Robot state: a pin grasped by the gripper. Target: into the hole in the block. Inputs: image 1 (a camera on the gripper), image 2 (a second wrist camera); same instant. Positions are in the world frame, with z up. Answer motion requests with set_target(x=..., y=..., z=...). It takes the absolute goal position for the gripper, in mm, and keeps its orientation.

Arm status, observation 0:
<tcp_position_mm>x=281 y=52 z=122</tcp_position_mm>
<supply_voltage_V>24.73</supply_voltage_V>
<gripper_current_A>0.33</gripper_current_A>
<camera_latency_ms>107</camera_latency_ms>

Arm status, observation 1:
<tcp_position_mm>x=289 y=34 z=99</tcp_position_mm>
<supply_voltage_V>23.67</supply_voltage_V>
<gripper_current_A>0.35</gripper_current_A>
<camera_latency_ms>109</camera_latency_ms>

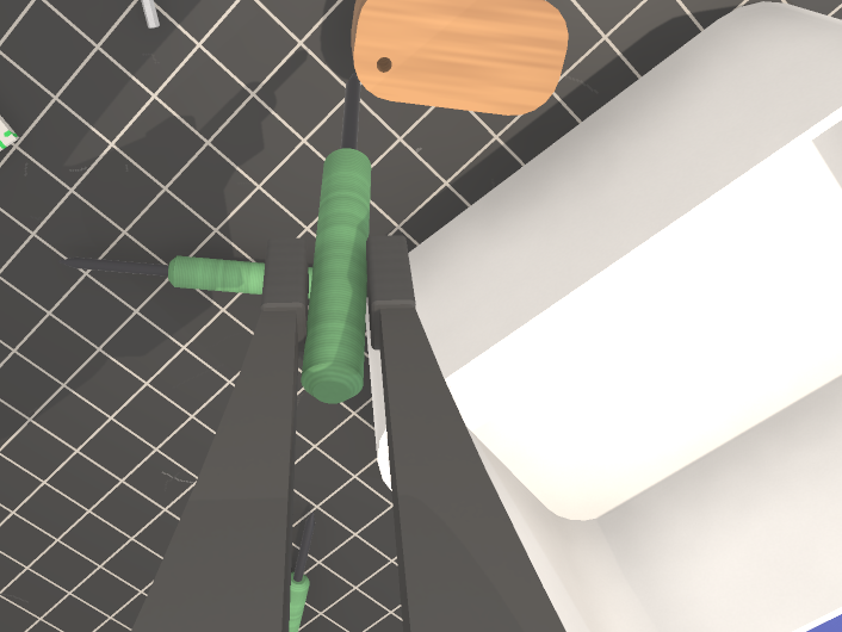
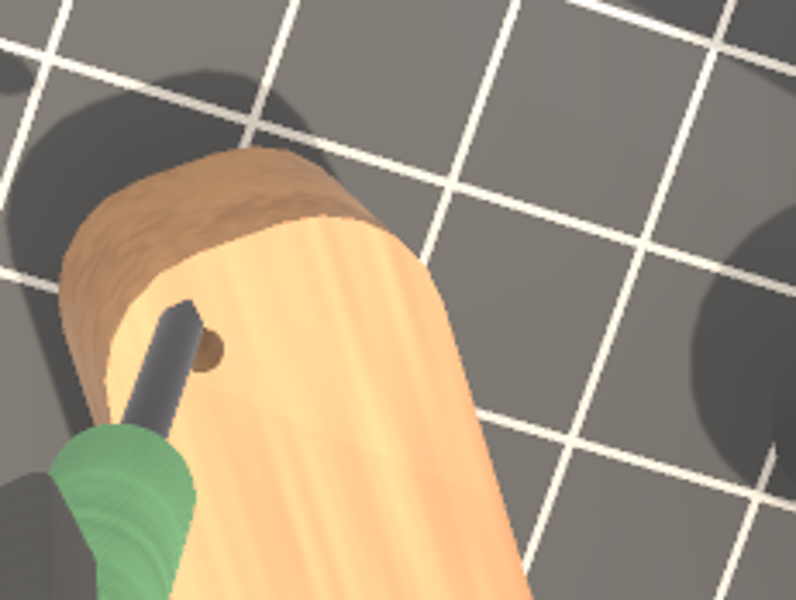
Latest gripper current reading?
0.35 A
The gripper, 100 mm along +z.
set_target(x=289, y=34, z=199)
